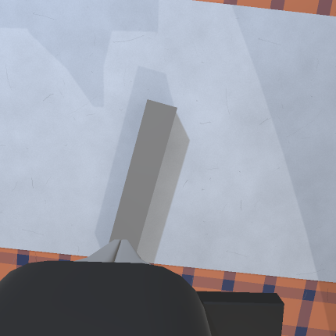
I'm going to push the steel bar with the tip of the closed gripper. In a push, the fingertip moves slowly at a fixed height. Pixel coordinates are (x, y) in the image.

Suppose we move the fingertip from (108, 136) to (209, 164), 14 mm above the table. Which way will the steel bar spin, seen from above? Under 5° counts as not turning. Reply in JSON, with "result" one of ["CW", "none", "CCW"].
{"result": "CW"}
